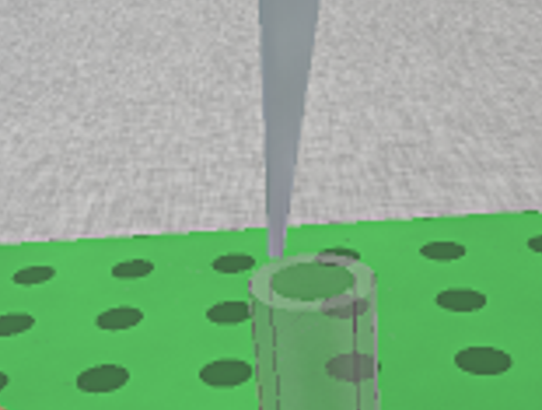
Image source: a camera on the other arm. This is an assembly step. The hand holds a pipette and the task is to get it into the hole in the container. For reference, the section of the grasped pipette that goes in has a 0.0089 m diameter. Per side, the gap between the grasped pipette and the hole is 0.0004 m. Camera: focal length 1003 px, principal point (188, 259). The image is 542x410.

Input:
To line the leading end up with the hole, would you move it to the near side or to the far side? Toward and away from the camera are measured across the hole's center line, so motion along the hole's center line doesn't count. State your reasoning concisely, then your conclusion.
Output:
Leading end at (275, 255), hole at (311, 280)
Gap along the axis ≈ 0.3 mm
Pushed straight in, it lands at (275, 257)
Its miss has a component of 25.1 px to the far side
Scale that way ≈ 3.79 px/mm
Offset = 25.1 / 3.79 = 6.6 mm
Answer: Near side
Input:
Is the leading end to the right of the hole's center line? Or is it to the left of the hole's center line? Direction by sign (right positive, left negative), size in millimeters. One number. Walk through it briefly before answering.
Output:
Leading end at (275, 255), hole at (311, 280)
Gap along the axis ≈ 0.3 mm
Pushed straight in, it lands at (275, 257)
Its miss has a component of 34.4 px left
Scale that way ≈ 8.62 px/mm
Offset = 34.4 / 8.62 = 4.0 mm
Answer: -4.0
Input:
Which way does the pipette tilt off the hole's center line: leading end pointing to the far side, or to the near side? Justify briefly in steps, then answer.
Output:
Leading end at (275, 255)
20 mm back along its center line: (284, 88)
If it were straight, that would be at (264, 92)
The difference has a component of 5.0 px to the far side
At about 2.51 px/mm, that's 5.0 / 2.51 = 2.0 mm
Its top leans asin(2.0 / 20) = 6° that way, so its leading end points to the near side
Answer: Near side
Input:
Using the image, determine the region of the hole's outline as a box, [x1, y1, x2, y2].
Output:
[269, 261, 354, 300]
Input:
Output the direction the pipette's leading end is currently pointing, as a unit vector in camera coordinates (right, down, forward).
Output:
[-0.02, 0.94, 0.34]
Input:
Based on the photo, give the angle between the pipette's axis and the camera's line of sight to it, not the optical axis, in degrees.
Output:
70
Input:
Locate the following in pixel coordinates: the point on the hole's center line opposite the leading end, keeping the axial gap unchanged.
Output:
(311, 278)
